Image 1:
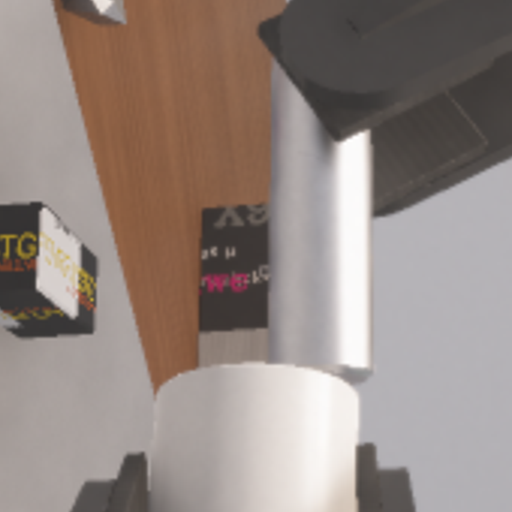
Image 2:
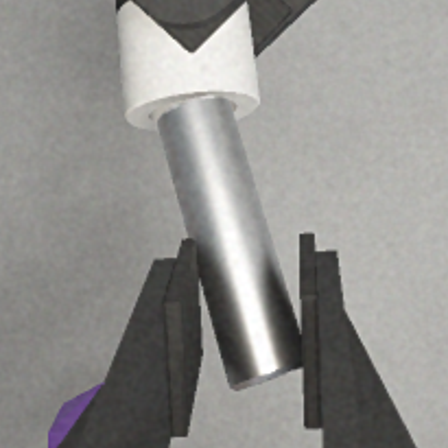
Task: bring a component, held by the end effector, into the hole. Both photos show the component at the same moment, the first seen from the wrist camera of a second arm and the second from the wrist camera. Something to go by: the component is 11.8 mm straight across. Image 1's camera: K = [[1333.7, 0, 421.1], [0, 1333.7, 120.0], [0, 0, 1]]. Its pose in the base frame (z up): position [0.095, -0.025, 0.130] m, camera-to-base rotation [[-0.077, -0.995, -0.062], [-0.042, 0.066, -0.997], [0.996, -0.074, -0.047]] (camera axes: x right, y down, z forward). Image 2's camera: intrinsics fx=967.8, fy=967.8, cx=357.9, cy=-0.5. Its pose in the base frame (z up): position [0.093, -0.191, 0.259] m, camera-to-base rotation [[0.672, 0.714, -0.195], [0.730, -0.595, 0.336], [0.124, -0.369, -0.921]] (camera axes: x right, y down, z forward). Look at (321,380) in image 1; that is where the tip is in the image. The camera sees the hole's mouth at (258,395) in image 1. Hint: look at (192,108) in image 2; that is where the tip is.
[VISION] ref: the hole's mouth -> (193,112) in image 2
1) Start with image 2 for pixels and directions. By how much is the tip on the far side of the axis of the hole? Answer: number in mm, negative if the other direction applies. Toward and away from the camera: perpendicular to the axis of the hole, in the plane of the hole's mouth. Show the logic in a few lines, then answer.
Image 2: tip at (192,108), hole at (193,112)
Image 1: tip at (321,380), hole at (258,395)
Let g be the gap along the axis, d the offset away from image 2's camera, and s the offset to the right in image 2
s ≈ -0.1 mm
In image 2 it looks -0.6 mm out along the axis: 0.96 g + 0.28 d = -0.6
In image 1 it looks 6.8 mm across the axis (right is positive): -0.98 d - 0.2 s = 6.8
Solving: g = 1.4 mm, d = -6.9 mm
Answer: -6.9
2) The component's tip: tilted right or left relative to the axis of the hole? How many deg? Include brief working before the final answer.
Tip at (192,108)
30 mm back along its center line: (247,297)
If it were straight, that would be at (212,306)
The difference has a component of 35.4 px right
At about 6.96 px/mm, that's 35.4 / 6.96 = 5.1 mm
Its rear end leans asin(5.1 / 30) = 10° that way, so its tip points left
Answer: Left, 10°
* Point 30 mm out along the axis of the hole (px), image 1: (268,156)
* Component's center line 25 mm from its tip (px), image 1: (321,165)
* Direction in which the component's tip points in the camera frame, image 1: [0.03, 0.94, -0.34]
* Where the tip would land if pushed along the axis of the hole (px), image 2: (191,99)
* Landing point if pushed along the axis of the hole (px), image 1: (320,393)
